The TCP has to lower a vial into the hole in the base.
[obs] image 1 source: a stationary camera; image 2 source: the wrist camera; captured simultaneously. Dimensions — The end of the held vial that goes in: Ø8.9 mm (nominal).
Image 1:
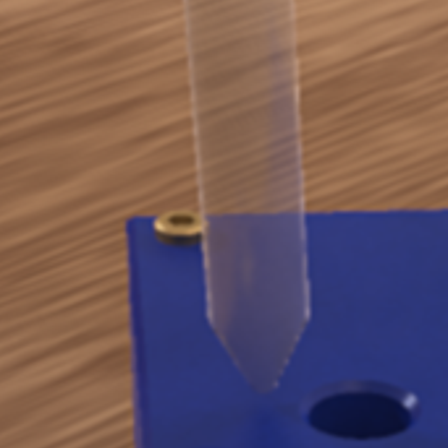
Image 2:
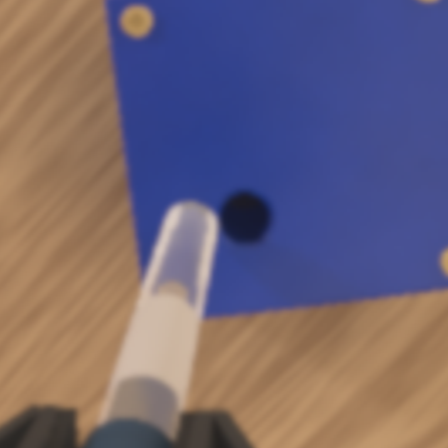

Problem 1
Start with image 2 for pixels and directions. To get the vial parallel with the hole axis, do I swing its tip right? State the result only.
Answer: no
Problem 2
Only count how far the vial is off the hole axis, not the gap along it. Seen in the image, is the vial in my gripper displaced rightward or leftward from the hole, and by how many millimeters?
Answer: Leftward, 8.9 mm
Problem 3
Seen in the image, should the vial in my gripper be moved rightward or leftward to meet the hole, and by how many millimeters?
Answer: Rightward, 8.9 mm
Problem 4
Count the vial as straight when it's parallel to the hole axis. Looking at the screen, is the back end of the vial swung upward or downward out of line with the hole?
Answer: downward
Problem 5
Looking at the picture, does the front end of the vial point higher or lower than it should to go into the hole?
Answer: higher
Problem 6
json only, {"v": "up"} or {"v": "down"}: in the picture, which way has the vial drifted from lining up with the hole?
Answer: {"v": "up"}
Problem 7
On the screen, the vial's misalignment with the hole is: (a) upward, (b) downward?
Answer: (a) upward
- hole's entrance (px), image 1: (360, 409)
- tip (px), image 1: (263, 385)
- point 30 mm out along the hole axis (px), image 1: (365, 103)
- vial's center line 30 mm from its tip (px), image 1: (245, 103)
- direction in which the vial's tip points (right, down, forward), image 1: [0.00, 0.73, 0.69]
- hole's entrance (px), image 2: (244, 219)
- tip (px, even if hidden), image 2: (194, 213)
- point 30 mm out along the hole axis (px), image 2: (245, 249)
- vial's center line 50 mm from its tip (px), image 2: (166, 322)
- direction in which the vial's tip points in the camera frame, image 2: [0.09, -0.27, 0.96]
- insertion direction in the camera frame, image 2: [0.05, -0.12, 0.99]
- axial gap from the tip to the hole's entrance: 1.5 mm
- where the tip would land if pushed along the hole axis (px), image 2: (194, 212)
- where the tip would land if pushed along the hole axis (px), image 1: (263, 399)
